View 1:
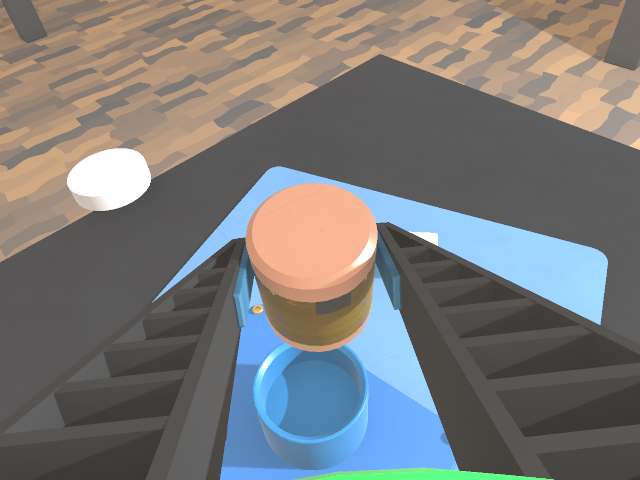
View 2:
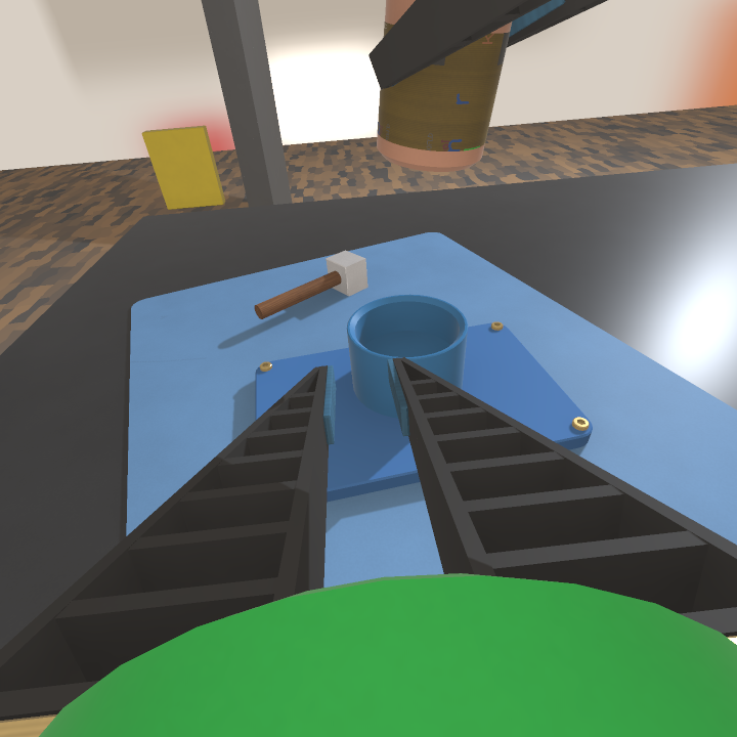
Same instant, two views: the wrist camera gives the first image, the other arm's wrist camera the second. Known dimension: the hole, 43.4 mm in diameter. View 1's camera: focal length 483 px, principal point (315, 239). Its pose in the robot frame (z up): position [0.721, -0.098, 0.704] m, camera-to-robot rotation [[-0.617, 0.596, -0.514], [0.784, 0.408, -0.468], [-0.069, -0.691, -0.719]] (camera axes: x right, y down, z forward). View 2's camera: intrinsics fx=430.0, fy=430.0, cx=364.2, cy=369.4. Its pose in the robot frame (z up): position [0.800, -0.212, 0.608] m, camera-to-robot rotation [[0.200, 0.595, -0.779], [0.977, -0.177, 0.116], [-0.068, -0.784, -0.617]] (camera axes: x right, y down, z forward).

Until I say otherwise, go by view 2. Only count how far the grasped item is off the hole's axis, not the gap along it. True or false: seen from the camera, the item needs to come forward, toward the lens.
True
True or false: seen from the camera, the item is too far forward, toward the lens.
False
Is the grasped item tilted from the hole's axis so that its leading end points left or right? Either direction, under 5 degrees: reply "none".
Left
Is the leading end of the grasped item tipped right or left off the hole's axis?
Left
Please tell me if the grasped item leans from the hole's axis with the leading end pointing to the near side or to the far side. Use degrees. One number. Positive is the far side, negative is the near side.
4
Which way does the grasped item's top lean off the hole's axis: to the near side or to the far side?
Near side
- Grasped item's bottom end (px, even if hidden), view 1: (318, 304)
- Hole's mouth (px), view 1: (310, 384)
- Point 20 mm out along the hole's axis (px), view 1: (306, 360)
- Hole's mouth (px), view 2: (406, 323)
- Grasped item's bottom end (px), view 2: (428, 156)
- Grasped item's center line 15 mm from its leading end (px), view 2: (435, 103)
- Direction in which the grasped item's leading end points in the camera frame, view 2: [-0.05, 0.73, 0.68]
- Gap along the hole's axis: 62.3 mm
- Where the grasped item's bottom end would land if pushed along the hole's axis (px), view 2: (424, 317)
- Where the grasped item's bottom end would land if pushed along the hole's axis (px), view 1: (328, 392)
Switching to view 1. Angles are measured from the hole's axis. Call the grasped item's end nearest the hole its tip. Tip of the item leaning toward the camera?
No
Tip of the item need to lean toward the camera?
Yes
